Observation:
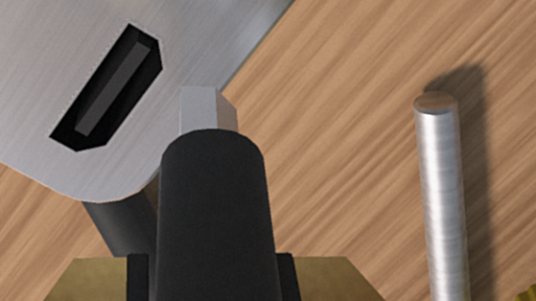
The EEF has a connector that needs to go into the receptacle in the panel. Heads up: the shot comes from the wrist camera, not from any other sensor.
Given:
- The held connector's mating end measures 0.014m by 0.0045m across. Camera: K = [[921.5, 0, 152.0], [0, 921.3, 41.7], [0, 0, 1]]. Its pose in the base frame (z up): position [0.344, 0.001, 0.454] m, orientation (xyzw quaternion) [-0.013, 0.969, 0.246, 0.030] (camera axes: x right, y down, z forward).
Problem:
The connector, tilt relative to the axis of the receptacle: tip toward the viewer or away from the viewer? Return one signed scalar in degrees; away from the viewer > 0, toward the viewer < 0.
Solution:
-1
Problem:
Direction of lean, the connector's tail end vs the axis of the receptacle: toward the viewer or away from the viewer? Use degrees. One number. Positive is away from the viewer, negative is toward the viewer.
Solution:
1
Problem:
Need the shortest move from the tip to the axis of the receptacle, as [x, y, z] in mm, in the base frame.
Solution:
[8.7, -0.7, 0.0]
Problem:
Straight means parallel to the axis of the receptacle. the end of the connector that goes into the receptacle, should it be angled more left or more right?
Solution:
right
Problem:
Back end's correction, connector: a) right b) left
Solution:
b
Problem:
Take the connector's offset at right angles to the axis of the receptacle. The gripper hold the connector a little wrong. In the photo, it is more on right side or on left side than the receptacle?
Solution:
Right side
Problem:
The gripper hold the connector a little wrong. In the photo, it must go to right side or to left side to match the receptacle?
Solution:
Left side
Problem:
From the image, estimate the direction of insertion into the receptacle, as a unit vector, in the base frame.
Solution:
[0.00, 0.00, -1.00]
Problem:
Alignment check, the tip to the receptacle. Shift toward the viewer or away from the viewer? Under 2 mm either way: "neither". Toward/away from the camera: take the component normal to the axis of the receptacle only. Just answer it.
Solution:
neither
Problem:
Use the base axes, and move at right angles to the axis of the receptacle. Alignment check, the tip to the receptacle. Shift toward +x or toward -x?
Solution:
+x
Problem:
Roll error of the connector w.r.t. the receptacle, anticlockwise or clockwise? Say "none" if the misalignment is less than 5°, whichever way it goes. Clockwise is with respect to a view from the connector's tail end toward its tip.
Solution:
anticlockwise
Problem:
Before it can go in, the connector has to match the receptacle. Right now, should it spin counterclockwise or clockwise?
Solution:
clockwise
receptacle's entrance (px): (110, 95)
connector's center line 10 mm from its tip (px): (209, 239)
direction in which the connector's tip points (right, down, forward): [0.03, -0.49, 0.87]
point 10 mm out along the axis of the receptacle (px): (97, 160)
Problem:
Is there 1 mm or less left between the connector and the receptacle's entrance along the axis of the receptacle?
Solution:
no
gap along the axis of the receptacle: 7.9 mm
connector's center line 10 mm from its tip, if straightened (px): (204, 236)
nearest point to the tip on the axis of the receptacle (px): (100, 144)
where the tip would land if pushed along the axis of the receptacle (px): (207, 105)
